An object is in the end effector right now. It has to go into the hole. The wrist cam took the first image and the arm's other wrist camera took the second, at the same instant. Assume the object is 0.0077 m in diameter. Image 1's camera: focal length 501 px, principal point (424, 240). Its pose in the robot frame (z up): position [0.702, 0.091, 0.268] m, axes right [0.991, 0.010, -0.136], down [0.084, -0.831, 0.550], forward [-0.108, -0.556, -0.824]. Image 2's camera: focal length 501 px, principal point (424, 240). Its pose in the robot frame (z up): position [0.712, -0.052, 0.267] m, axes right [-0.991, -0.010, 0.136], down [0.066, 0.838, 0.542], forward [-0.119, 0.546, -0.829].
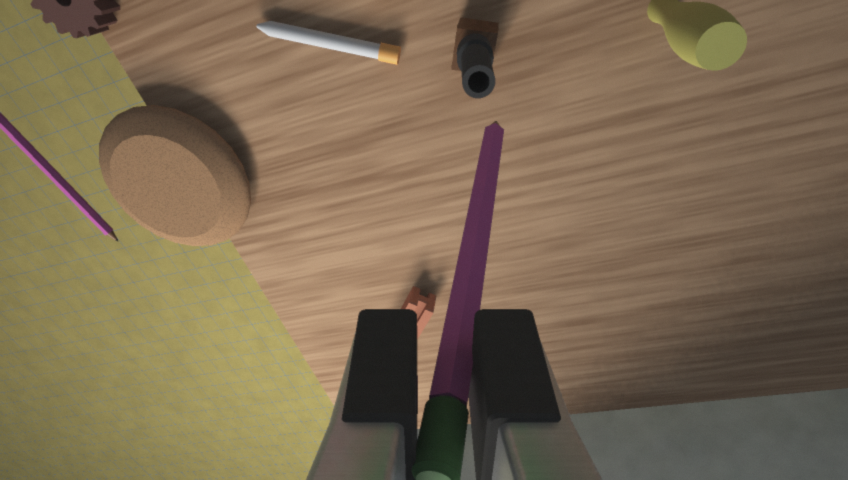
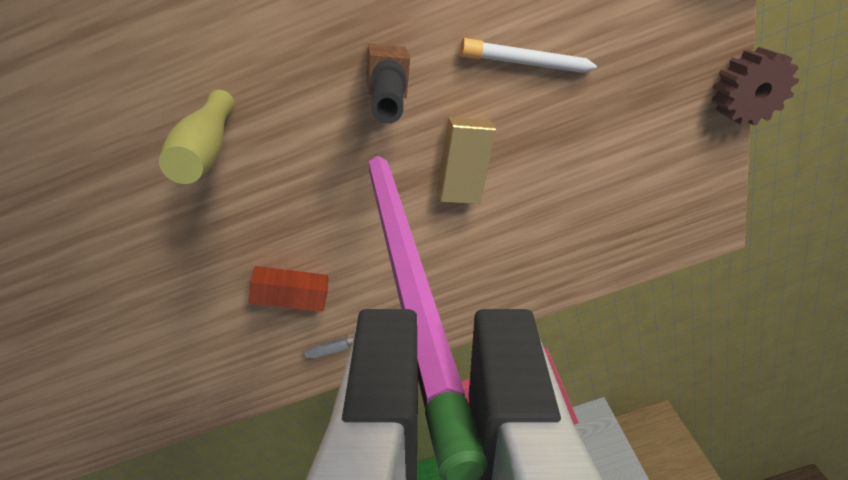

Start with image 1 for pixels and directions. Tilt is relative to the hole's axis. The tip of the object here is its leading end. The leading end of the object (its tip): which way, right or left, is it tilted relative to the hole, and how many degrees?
Right, 8°
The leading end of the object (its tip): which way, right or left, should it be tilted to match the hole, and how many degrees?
Left, 8°
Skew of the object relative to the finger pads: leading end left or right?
Right
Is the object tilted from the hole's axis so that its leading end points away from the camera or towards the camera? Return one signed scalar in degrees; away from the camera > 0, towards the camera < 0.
-1
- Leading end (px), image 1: (495, 121)
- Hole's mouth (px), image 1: (478, 82)
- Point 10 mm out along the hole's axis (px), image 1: (479, 89)
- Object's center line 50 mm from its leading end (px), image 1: (483, 191)
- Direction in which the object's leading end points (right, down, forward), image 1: [0.18, -0.59, 0.79]
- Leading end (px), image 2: (375, 156)
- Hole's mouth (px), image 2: (387, 108)
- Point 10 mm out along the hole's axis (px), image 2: (387, 115)
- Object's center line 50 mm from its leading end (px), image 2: (392, 215)
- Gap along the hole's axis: 53.0 mm
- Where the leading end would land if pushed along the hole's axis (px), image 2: (379, 111)
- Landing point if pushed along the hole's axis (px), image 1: (487, 78)
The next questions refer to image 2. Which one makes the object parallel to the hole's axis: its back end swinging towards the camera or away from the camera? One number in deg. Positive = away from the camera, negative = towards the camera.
3
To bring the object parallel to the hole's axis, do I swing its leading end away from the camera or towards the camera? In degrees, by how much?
Towards, 3 degrees
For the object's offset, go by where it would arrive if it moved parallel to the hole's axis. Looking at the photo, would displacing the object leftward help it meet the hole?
No
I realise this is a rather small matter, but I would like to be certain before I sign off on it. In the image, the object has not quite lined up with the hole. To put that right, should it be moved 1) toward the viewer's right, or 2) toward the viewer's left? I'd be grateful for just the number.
1
